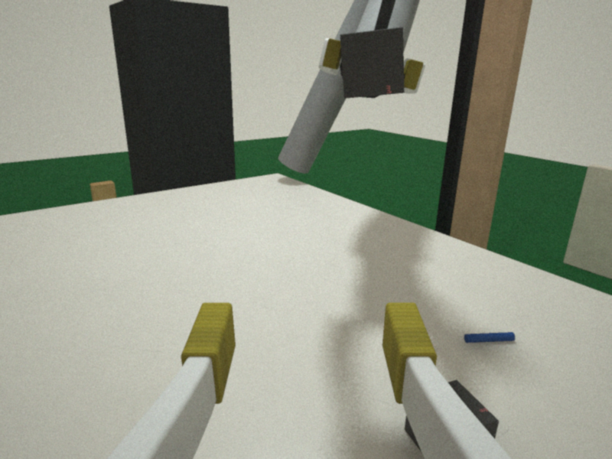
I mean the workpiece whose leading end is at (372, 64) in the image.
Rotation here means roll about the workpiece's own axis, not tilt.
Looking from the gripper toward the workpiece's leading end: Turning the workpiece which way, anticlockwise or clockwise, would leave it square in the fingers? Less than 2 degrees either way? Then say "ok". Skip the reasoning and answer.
Anticlockwise
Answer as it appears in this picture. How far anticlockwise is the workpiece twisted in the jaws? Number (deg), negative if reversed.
19
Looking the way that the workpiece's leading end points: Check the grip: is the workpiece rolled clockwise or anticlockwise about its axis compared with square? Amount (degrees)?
19 degrees clockwise
